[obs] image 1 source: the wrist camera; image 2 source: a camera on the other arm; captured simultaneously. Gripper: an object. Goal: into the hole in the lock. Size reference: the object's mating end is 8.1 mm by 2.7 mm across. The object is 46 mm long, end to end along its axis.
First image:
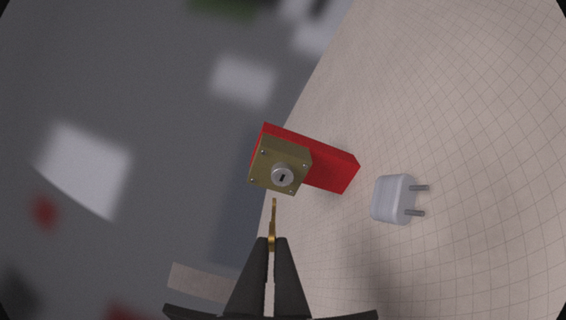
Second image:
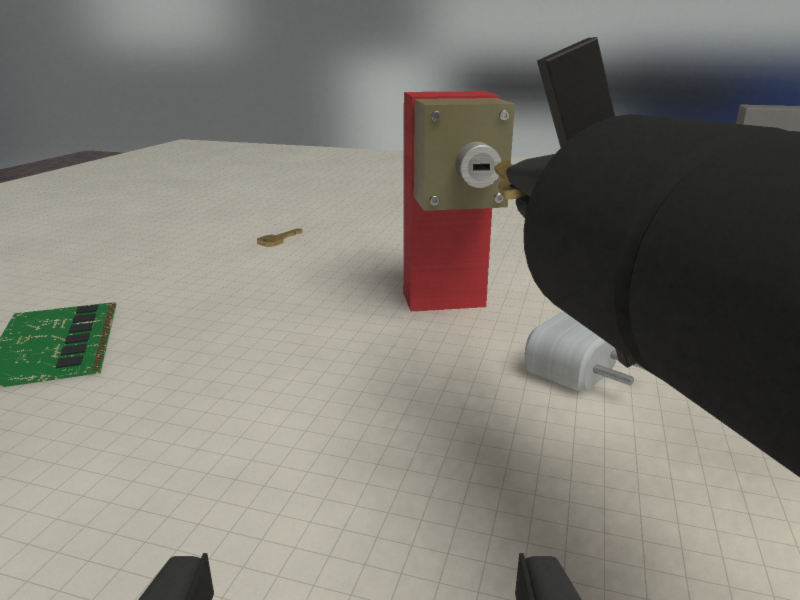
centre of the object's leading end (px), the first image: [274, 198]
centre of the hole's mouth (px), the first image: [282, 177]
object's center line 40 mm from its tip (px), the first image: [272, 241]
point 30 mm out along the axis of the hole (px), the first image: [282, 199]
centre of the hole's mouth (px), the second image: [481, 167]
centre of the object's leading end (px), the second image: [501, 165]
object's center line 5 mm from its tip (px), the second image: [504, 167]
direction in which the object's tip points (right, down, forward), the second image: [-0.09, -0.39, 0.91]
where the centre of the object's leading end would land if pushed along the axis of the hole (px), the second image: [482, 152]
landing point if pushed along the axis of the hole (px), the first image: [275, 175]

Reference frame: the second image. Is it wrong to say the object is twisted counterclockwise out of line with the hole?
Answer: No

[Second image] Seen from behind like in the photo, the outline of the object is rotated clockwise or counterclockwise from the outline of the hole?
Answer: counterclockwise

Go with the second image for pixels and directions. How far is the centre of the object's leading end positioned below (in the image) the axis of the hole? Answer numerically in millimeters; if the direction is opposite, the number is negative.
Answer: -7.1

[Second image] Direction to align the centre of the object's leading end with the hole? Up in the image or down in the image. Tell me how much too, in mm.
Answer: down, 7.1 mm
